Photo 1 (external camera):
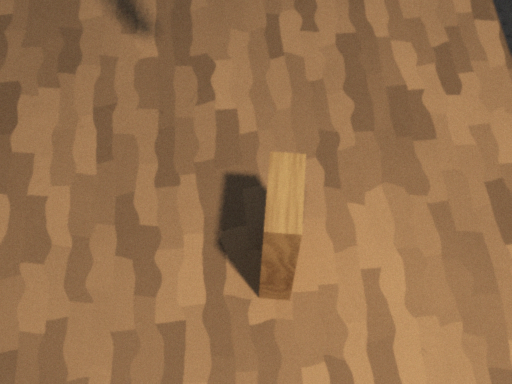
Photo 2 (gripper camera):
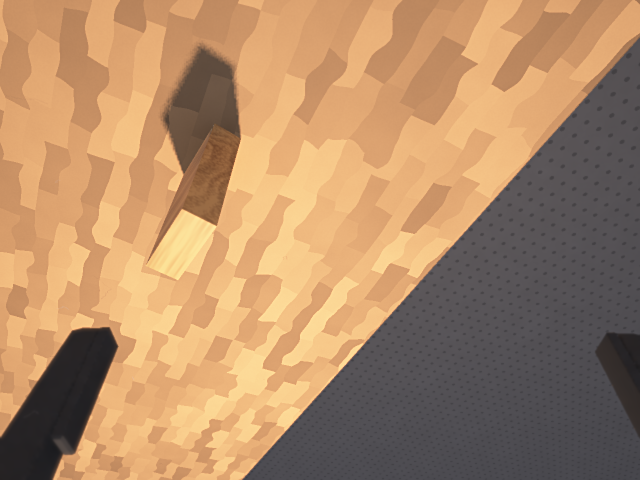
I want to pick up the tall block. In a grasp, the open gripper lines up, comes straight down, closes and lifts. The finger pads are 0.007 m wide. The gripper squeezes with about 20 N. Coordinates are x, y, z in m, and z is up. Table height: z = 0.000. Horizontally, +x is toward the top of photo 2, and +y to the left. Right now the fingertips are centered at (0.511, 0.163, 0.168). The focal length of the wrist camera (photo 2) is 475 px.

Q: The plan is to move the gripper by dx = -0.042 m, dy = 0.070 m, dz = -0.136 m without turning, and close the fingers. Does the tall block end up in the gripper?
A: Yes

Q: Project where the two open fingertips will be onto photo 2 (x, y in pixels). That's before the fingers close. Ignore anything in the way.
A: (90, 168) and (307, 170)

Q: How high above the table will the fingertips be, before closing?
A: 0.031 m
